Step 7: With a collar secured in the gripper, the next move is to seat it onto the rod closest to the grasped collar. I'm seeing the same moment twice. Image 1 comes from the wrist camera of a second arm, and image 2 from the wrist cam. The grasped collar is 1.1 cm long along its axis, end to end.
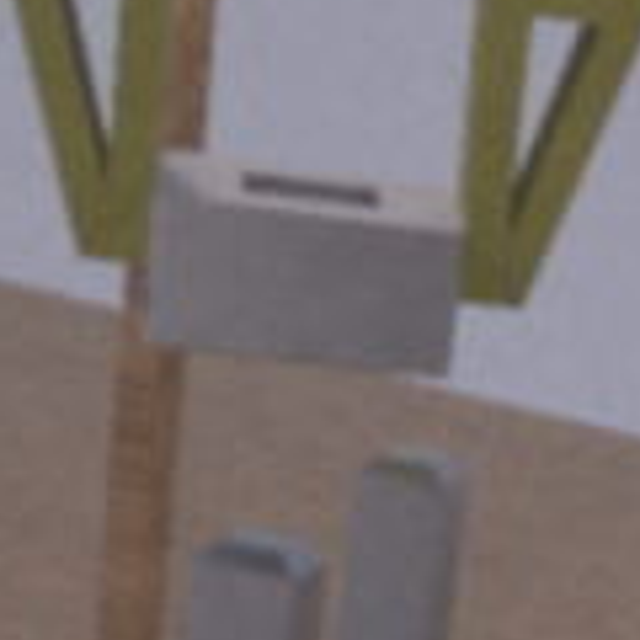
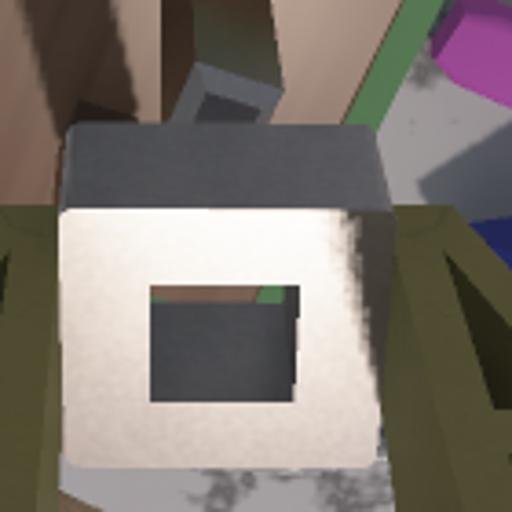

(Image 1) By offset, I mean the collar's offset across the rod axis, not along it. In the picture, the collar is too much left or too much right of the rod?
Too much right
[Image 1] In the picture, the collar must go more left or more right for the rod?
More left
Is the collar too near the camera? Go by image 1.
No
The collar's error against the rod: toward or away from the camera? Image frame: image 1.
Away
